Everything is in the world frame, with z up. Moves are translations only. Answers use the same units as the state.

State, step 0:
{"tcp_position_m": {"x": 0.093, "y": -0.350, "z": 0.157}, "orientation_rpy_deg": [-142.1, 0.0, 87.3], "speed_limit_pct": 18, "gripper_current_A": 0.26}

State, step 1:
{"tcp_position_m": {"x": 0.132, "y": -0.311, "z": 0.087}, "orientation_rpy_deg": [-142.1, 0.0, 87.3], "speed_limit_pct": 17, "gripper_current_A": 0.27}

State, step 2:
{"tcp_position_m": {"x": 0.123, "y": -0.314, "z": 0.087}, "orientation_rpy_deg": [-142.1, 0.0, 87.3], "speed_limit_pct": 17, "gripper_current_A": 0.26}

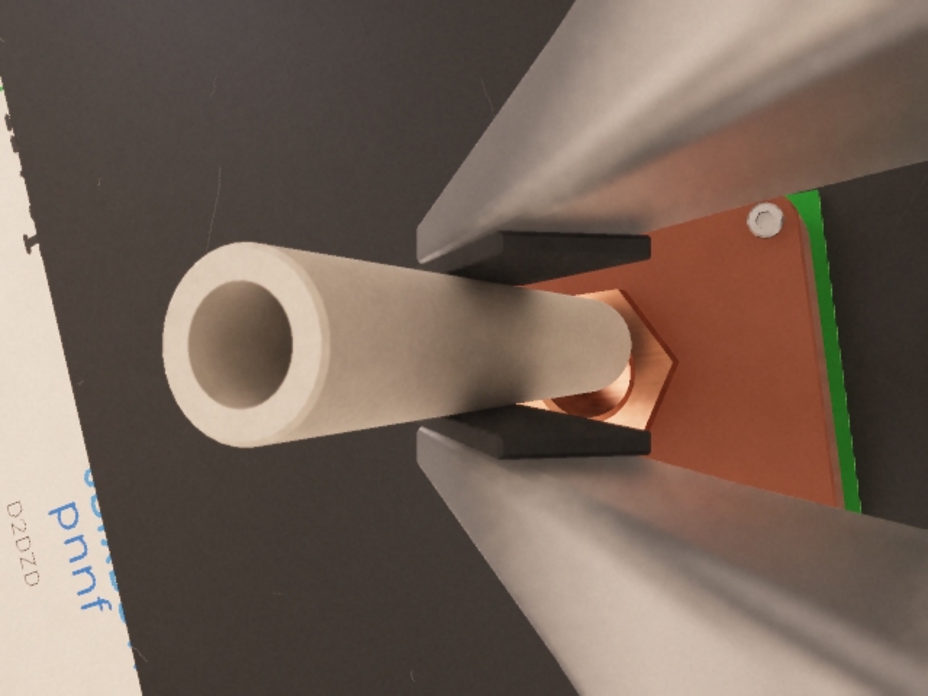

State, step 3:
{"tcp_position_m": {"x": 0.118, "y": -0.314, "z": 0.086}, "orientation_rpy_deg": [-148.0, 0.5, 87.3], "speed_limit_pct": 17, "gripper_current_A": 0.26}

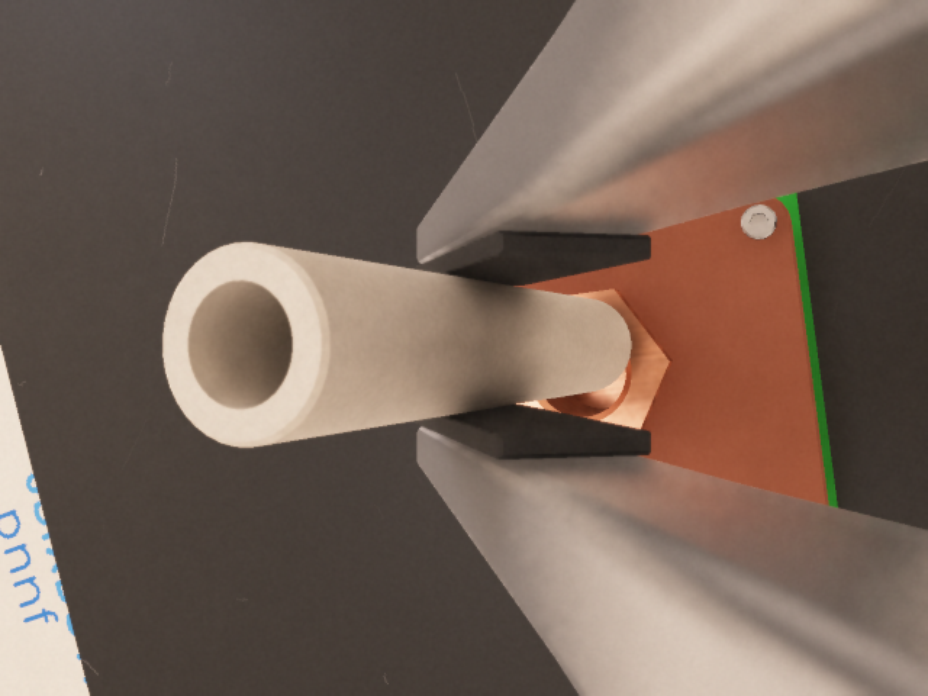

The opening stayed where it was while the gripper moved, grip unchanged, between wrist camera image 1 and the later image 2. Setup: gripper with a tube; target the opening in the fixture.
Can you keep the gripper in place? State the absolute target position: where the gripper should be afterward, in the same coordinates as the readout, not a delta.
{"x": 0.118, "y": -0.314, "z": 0.086}
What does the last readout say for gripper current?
0.26 A
